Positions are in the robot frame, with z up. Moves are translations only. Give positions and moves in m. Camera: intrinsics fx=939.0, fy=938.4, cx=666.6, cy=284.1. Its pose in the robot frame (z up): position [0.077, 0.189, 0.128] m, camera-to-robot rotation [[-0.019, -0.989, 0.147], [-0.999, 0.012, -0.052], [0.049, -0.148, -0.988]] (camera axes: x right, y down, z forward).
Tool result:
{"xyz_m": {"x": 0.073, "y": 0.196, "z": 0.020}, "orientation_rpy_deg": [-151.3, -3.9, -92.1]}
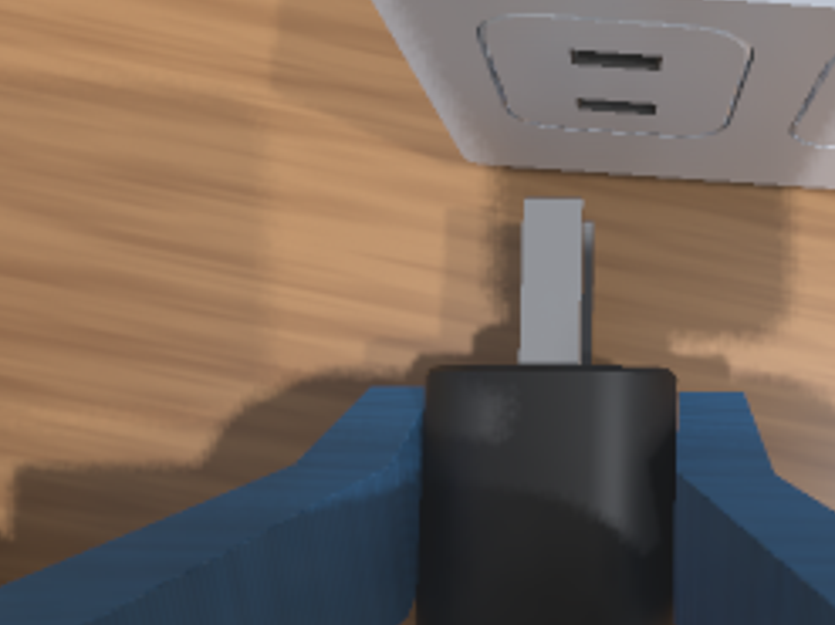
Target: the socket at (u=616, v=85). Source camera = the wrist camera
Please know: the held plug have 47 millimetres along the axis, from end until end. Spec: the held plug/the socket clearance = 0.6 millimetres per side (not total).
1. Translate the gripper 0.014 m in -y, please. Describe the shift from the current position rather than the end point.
{"x": 0.000, "y": -0.014, "z": 0.000}
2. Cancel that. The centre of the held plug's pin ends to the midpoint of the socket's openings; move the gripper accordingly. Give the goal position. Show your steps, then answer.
Now at {"x": 0.073, "y": 0.196, "z": 0.020}
Move by {"x": 0.009, "y": -0.006, "z": 0.017}
x: 0.073 + 0.009 = 0.082
y: 0.196 - 0.006 = 0.190
z: 0.020 + 0.017 = 0.037
Answer: {"x": 0.082, "y": 0.190, "z": 0.037}
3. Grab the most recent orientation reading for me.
[-151.3, -3.9, -92.1]
